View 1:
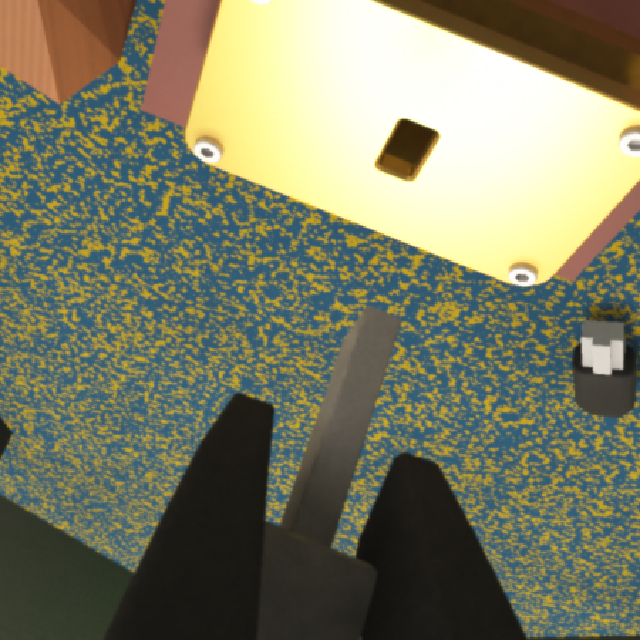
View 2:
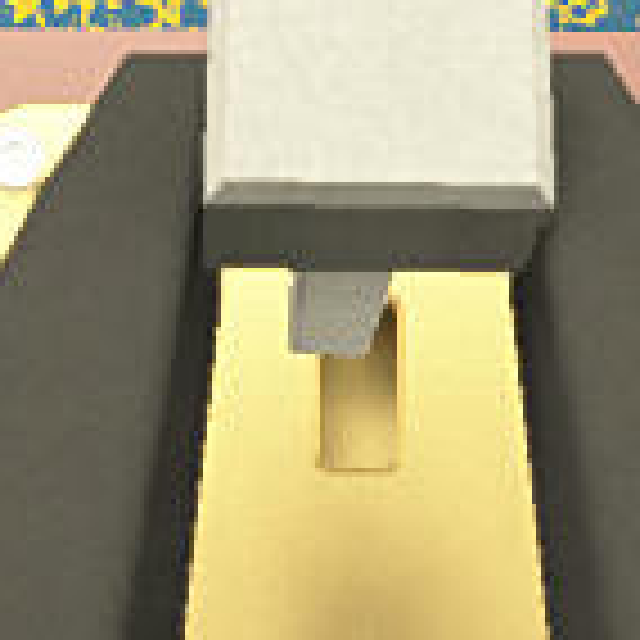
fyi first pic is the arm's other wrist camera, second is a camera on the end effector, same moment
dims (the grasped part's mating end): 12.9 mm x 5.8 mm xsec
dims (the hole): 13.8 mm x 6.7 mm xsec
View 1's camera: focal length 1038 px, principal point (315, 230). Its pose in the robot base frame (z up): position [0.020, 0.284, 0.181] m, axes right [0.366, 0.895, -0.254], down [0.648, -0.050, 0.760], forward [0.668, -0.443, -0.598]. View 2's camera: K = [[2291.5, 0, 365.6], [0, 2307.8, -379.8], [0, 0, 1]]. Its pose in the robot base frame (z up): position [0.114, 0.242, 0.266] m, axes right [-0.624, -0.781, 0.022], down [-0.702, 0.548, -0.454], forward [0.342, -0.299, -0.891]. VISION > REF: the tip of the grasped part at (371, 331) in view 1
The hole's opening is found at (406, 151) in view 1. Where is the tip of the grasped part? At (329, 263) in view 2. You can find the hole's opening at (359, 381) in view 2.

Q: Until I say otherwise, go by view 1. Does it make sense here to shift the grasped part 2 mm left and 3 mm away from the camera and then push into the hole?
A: No. That move goes the wrong way. Swing the grasped part's rear end 2.6° right, pivoting on its tip. Shift the grasped part 2 mm left and 3 mm towards the camera. Then guide it straight in.
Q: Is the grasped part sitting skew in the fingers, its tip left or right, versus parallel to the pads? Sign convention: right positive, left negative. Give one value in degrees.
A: +3.7
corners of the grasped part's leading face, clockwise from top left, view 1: (367, 304), (402, 319), (375, 356), (342, 342)
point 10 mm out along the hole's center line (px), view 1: (394, 193)
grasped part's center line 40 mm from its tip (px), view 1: (291, 576)
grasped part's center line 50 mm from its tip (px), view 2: (375, 54)
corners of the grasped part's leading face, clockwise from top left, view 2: (291, 175), (368, 176), (369, 355), (288, 354)
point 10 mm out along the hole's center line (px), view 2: (361, 361)
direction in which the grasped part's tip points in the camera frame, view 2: [-0.06, 0.47, 0.88]
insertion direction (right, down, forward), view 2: [-0.02, 0.45, 0.89]
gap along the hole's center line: 35 mm
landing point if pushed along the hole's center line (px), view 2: (326, 347)
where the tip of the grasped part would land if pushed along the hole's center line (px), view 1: (416, 166)
